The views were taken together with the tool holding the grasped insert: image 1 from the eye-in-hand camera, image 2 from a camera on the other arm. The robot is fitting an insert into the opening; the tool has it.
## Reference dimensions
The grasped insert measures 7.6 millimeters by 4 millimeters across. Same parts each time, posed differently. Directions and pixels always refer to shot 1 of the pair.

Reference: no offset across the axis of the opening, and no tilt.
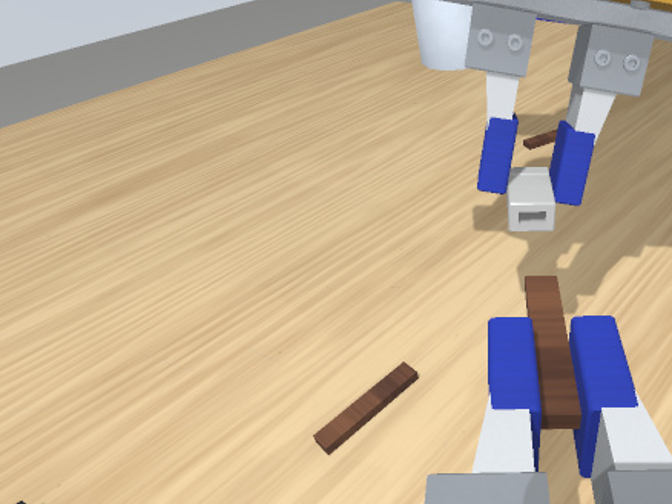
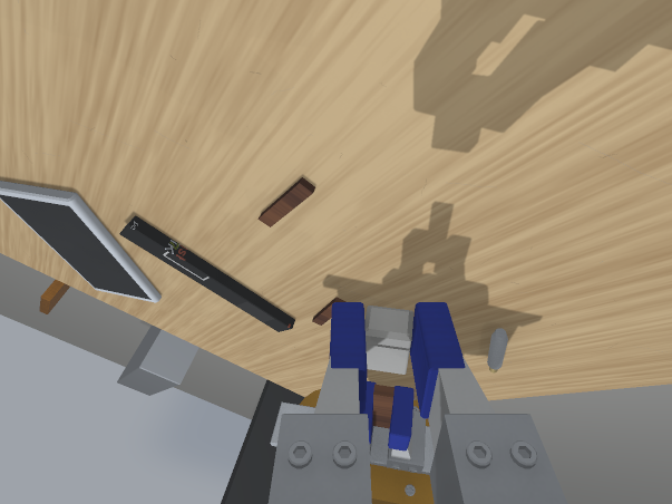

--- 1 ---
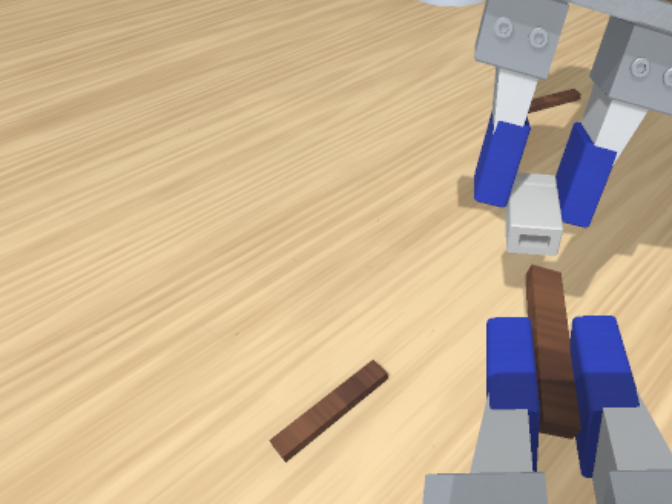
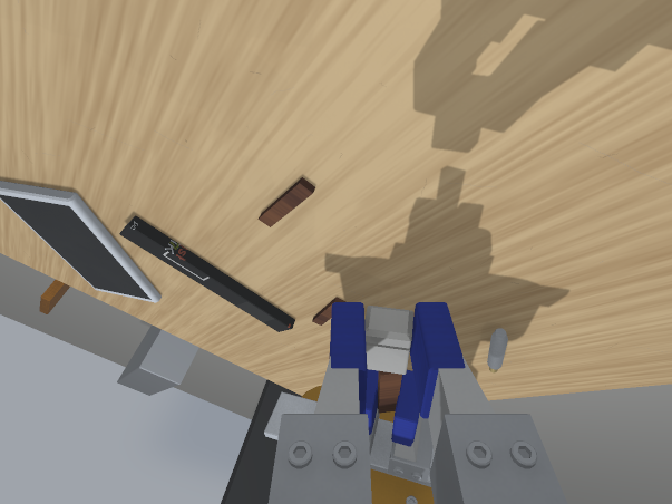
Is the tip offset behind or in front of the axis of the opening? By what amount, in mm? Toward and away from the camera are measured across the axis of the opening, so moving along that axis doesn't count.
Behind, 1.4 mm
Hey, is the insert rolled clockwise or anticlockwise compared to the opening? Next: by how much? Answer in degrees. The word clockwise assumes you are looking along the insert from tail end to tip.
Clockwise, 16°
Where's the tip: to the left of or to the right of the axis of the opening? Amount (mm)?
Right, 1.4 mm
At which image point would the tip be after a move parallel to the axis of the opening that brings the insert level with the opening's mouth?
[540, 244]

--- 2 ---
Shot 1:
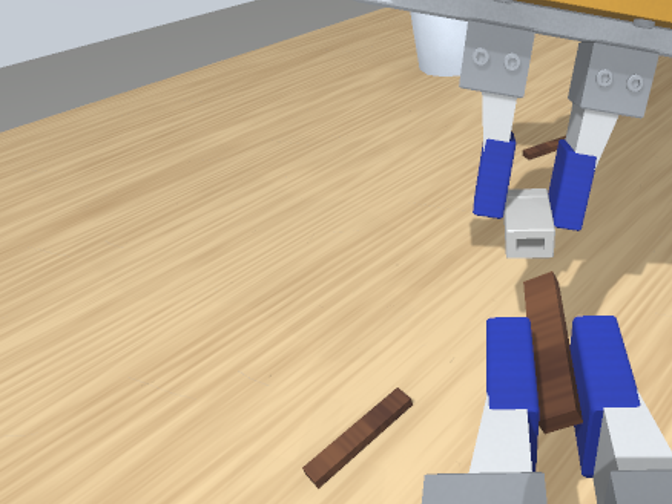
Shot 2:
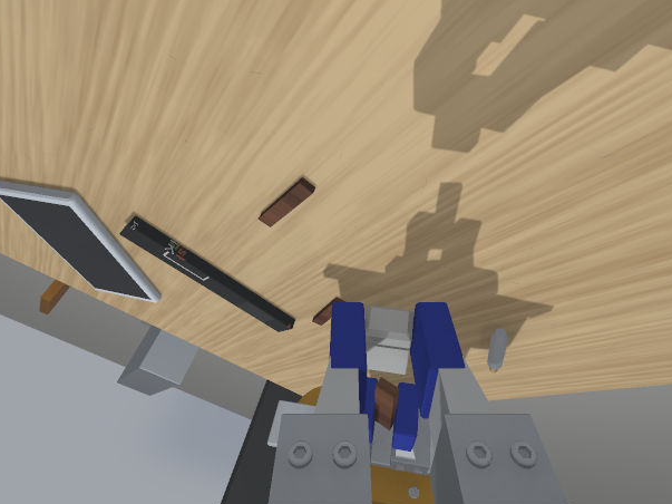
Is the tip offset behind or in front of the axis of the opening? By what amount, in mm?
In front, 2.0 mm
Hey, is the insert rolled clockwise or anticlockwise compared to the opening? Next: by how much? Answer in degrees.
Anticlockwise, 25°
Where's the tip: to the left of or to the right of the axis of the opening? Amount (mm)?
Right, 1.5 mm
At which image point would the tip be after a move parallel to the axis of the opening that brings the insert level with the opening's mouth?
[535, 238]

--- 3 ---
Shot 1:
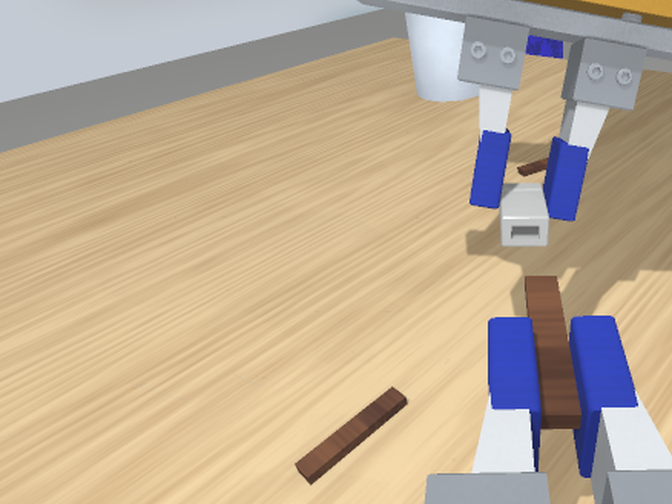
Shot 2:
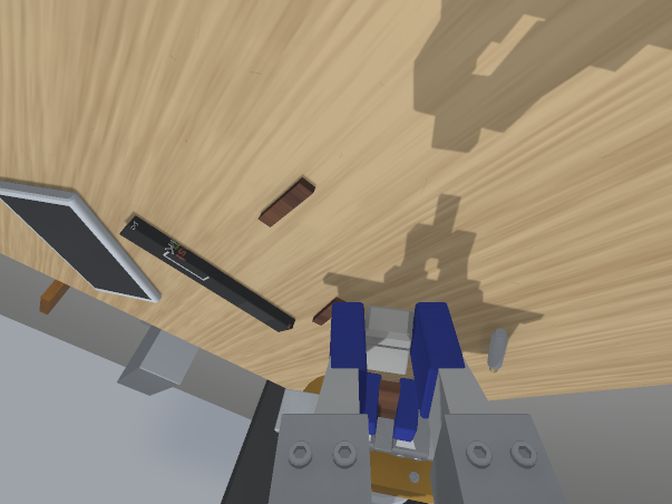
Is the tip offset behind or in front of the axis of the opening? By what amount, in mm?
Behind, 0.4 mm
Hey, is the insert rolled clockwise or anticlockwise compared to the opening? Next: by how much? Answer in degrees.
Anticlockwise, 1°
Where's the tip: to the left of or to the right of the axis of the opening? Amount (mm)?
Right, 2.0 mm
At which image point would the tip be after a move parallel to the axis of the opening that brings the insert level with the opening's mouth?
[532, 232]
